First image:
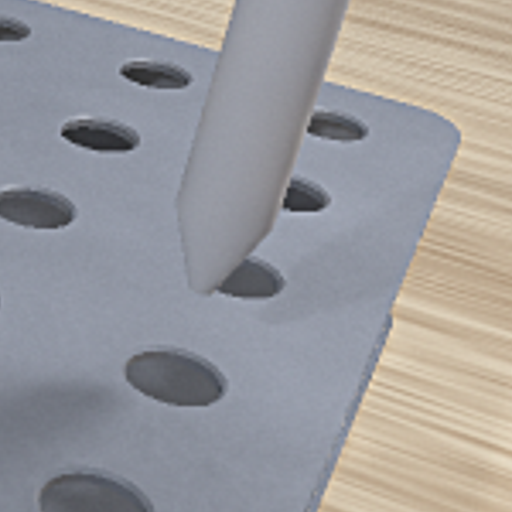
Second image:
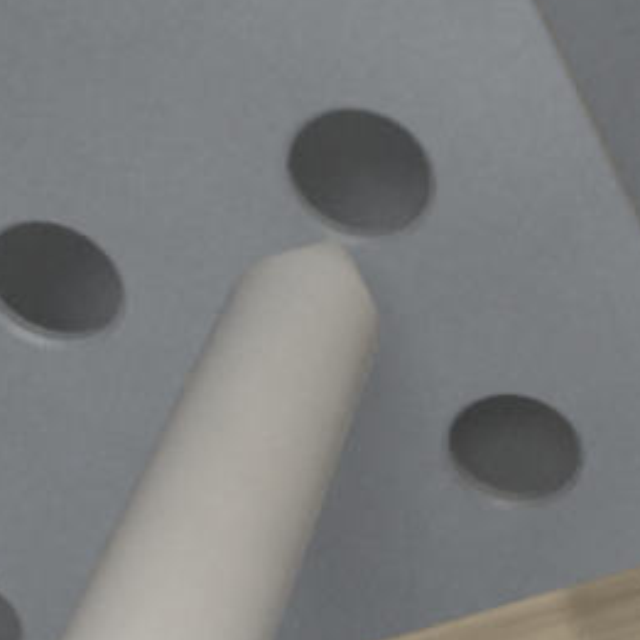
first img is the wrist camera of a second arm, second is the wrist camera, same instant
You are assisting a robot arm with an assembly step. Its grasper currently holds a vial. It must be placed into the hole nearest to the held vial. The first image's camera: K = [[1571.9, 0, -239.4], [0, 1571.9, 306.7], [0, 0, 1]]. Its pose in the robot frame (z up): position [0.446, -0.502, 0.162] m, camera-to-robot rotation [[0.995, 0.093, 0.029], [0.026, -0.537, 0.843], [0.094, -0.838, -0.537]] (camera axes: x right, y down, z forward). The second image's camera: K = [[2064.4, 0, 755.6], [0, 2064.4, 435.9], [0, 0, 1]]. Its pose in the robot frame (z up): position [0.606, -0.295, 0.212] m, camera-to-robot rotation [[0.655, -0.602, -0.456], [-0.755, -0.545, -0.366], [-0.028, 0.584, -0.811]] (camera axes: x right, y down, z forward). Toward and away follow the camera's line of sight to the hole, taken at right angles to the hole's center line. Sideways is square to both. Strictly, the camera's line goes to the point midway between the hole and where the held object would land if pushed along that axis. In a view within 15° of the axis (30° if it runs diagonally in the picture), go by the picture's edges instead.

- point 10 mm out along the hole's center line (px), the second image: (336, 232)
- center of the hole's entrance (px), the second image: (357, 178)
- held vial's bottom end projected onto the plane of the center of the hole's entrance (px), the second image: (360, 177)
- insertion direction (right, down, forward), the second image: [0.03, -0.58, 0.81]
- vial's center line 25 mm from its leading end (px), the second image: (266, 410)
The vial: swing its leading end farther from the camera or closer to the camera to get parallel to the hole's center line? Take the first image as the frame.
farther
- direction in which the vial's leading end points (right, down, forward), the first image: [-0.13, 0.85, 0.51]
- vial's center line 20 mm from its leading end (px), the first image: (243, 153)
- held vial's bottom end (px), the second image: (331, 255)
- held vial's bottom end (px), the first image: (200, 289)
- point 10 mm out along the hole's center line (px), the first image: (191, 314)
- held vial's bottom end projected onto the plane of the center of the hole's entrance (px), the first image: (175, 375)
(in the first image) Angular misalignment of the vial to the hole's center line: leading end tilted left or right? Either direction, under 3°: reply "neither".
neither
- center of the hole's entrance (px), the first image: (173, 375)
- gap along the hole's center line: 14.1 mm
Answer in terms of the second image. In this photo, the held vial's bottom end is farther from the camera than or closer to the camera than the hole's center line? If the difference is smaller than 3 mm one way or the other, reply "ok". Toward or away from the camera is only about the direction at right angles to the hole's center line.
ok
